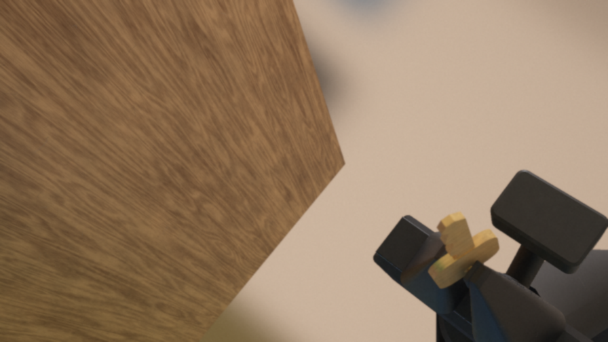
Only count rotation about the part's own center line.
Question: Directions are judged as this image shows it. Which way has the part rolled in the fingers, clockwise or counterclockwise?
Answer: Clockwise
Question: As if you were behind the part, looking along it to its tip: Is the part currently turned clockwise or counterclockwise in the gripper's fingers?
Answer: Counterclockwise
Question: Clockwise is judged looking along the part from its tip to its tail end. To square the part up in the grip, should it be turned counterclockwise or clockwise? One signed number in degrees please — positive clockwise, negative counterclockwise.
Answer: -19
